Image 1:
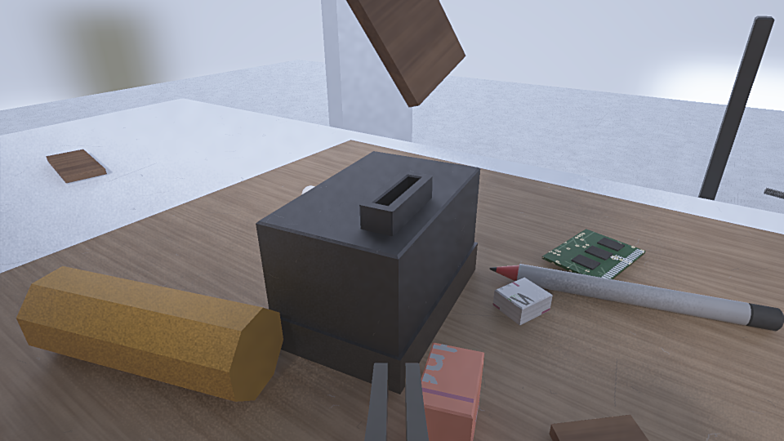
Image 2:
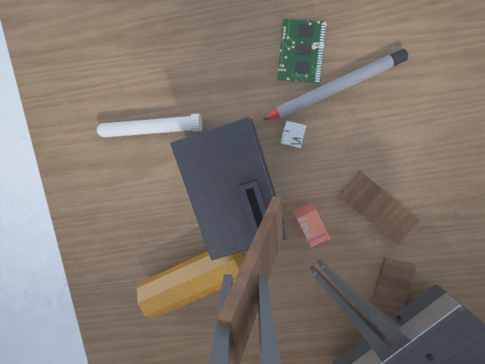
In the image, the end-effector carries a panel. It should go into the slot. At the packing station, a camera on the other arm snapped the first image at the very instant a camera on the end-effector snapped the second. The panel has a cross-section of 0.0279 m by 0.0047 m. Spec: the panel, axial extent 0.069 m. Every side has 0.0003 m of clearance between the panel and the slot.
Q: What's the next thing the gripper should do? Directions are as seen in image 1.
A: Tilt the panel's rear end 29.7° to the right and 8.5° further from the camera, pivoting on its tip. Turn it 17.8° anticlockwise, as seen from its rear end. Shift the panel 13 mm to the left and 4 mm further from the camera. Then push it straight in.
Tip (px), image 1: (438, 81)
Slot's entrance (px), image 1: (398, 188)
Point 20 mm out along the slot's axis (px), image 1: (398, 135)
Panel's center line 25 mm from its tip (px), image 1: (399, 7)
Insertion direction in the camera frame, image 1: [0.00, 0.89, 0.45]
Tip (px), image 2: (278, 217)
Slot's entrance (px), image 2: (255, 209)
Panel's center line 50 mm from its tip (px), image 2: (246, 298)
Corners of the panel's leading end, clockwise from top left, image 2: (272, 195), (281, 197), (282, 237), (274, 236)
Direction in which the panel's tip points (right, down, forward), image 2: [0.34, -0.54, 0.77]
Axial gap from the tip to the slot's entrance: 39 mm
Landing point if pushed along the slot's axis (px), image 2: (274, 202)
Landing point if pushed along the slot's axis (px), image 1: (434, 194)
